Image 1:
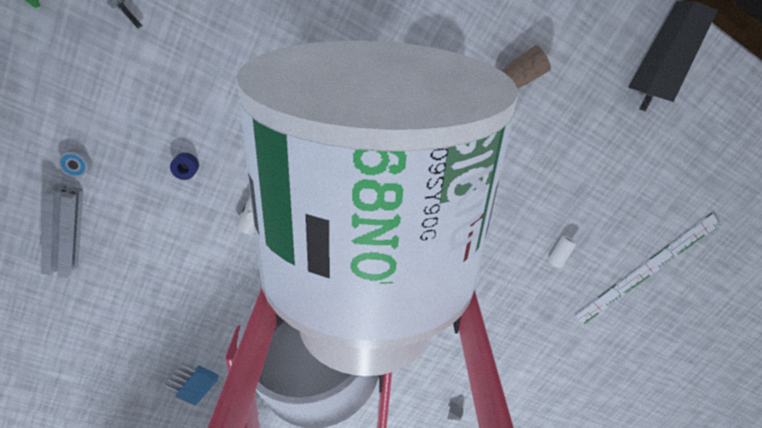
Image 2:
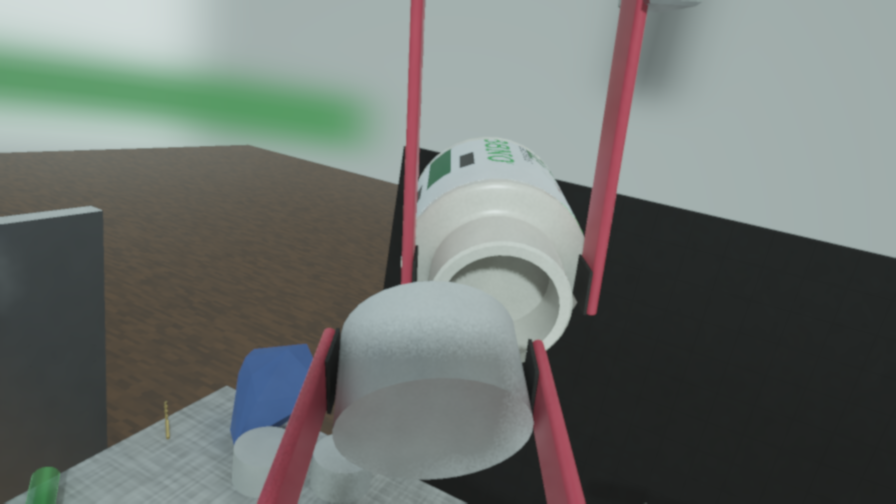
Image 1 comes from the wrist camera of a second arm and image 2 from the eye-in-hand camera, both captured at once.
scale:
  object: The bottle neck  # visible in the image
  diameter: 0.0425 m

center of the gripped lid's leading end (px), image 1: (306, 332)
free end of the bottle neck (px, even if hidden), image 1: (366, 321)
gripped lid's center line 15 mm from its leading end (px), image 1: (314, 349)
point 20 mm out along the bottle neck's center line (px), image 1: (364, 362)
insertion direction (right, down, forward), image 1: [0.05, -0.83, -0.55]
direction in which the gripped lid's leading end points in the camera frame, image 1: [-0.05, -0.63, -0.78]
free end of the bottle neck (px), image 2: (499, 308)
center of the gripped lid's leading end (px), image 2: (428, 340)
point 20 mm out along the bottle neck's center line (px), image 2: (505, 349)
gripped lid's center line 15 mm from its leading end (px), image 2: (431, 387)
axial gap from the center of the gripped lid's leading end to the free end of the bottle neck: 11.2 mm
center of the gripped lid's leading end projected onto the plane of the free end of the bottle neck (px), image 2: (430, 317)
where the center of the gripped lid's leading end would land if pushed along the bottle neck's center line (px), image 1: (305, 308)

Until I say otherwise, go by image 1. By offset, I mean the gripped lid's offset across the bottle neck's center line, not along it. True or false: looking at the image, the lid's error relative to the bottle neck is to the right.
False

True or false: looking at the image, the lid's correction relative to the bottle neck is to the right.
True

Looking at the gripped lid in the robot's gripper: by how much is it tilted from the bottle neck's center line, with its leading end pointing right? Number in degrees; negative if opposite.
-7

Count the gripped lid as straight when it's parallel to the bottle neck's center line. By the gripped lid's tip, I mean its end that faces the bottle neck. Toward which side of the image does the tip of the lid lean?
Left

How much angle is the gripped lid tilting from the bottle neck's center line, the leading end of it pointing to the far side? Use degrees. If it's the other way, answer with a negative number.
-17

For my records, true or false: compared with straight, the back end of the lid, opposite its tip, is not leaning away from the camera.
False

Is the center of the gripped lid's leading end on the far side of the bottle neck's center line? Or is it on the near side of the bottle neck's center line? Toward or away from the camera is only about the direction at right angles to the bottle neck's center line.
far side

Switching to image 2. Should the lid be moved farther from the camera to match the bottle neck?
No

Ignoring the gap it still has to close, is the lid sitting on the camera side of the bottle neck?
No
